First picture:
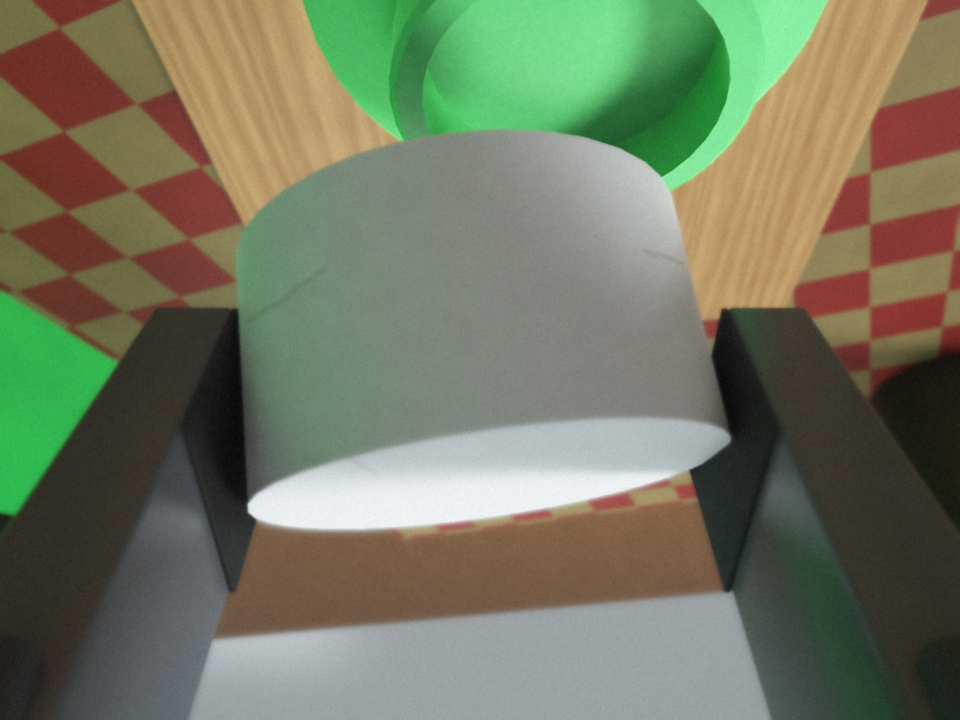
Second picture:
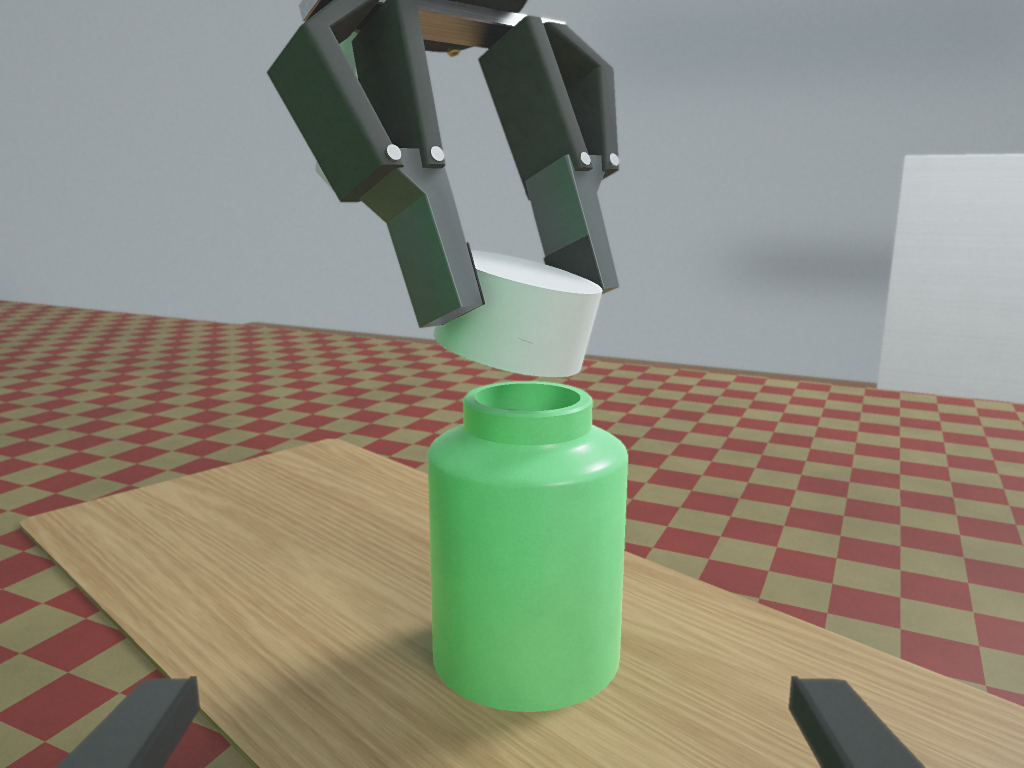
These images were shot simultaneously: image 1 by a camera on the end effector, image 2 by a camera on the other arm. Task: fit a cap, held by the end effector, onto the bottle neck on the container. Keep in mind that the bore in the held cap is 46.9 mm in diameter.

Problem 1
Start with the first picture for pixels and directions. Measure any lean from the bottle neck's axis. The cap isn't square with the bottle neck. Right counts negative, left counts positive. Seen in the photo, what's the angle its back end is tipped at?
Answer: -7°
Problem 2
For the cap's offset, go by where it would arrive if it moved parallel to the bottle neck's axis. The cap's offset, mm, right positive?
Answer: -14.7 mm
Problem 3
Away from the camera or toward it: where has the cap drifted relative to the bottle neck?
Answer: Away from it
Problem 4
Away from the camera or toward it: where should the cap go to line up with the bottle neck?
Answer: Toward it
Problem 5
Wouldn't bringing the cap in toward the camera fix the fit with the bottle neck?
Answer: Yes
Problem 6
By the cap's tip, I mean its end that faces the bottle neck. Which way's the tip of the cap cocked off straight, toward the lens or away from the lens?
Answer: Toward
